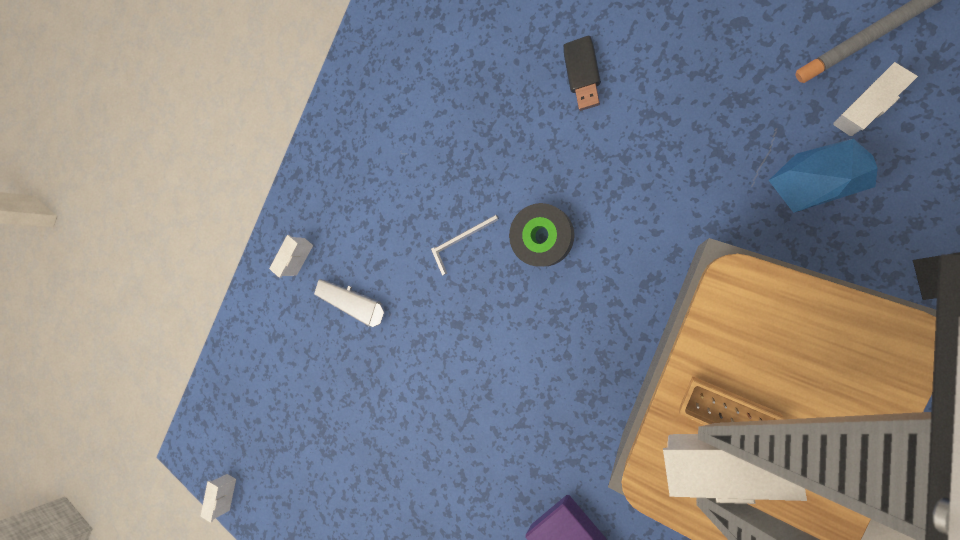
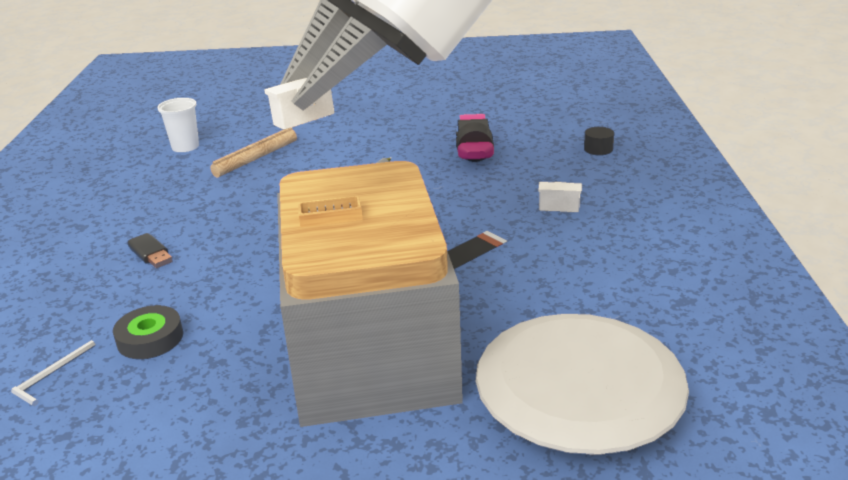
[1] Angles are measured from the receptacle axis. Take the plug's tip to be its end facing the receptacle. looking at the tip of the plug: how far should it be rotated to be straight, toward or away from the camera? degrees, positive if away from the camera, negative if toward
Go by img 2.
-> +4°

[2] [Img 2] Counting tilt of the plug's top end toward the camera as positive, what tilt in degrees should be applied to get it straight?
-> 4°

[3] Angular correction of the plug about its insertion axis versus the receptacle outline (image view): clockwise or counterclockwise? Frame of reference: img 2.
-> clockwise

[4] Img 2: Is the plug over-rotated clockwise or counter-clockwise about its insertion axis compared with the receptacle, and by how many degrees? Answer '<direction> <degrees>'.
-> counter-clockwise 28

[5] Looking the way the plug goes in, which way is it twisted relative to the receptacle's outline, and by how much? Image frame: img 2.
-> Counterclockwise, 28°

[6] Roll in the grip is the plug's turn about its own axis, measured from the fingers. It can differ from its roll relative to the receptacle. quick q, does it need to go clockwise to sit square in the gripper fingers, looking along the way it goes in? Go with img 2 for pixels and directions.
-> yes

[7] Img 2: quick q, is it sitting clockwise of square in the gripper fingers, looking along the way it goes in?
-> no

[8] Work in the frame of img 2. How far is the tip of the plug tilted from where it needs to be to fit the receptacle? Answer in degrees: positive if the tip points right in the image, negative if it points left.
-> +2°

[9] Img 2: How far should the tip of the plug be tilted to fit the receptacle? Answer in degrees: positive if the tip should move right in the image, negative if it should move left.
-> -2°

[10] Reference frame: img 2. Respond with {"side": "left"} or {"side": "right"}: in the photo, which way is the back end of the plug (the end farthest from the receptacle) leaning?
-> {"side": "left"}

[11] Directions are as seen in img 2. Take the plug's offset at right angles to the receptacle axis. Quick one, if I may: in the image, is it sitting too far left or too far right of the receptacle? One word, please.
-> left
